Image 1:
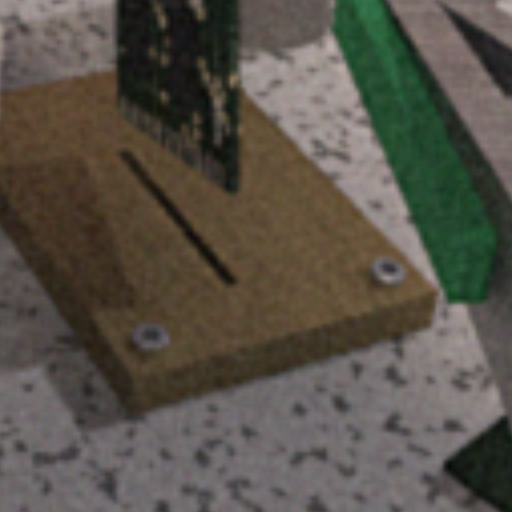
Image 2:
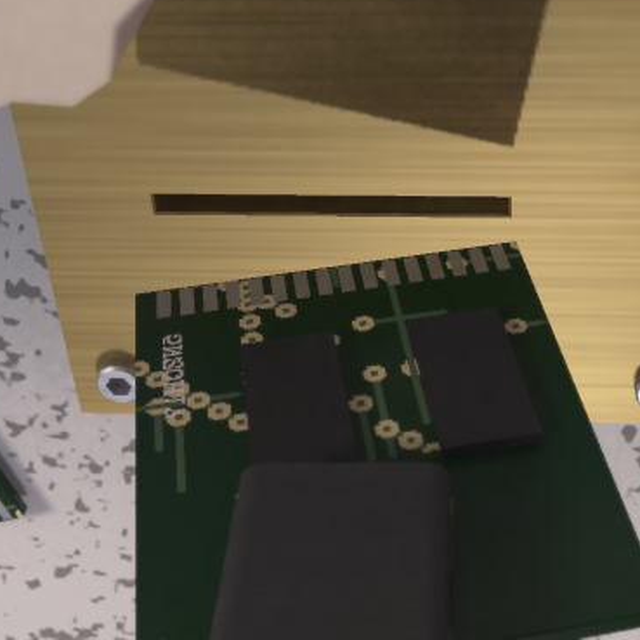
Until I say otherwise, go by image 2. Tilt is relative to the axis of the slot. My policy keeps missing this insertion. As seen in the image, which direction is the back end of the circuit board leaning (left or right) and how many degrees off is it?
Right, 14 degrees
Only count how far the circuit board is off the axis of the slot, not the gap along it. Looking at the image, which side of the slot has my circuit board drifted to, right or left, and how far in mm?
Right, 1.2 mm
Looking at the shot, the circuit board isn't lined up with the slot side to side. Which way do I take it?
Left
